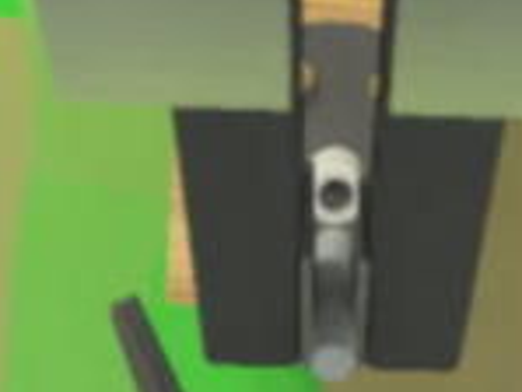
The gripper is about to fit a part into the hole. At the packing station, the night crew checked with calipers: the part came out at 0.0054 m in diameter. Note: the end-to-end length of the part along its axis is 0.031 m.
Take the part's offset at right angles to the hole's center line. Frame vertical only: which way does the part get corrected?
Toward the top
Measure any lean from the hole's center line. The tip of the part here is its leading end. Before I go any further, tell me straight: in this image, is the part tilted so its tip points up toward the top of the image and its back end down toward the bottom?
Yes
